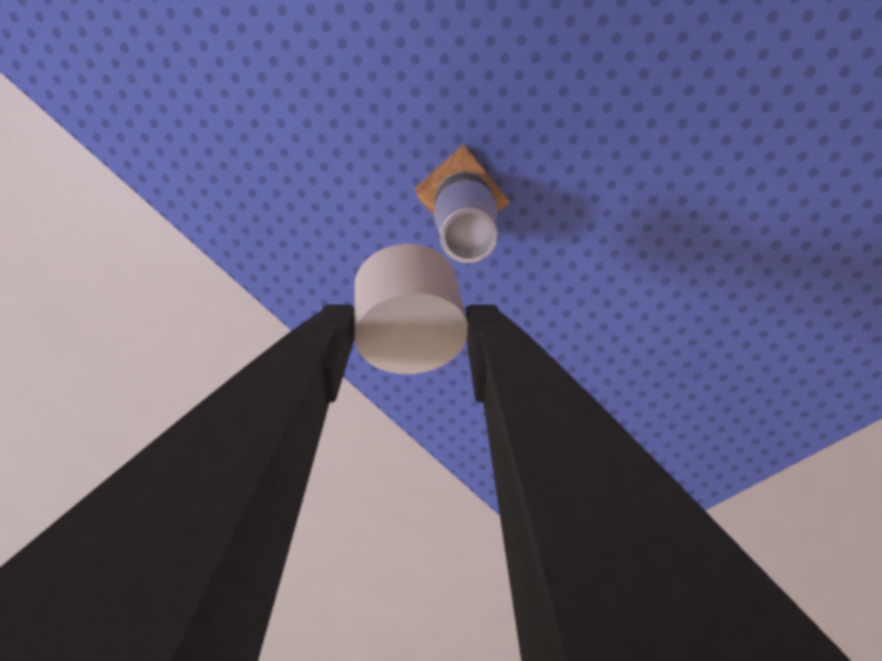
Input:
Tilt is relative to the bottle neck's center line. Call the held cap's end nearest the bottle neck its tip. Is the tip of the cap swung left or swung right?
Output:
It's swung left.
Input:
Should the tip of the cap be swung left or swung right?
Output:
It should be swung right.
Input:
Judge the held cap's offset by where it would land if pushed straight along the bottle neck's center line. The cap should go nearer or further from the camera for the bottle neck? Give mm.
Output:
Further, 4.9 mm.
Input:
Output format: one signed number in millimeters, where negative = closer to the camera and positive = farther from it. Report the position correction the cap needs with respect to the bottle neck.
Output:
4.9
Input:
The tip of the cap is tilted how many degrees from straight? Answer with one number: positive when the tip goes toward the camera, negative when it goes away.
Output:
+14°
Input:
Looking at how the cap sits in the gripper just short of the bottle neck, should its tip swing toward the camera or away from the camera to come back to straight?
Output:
Its tip should swing 14° away from the camera.
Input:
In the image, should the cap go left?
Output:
No
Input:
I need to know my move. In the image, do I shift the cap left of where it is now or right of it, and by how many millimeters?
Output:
Right of it, 18.4 mm
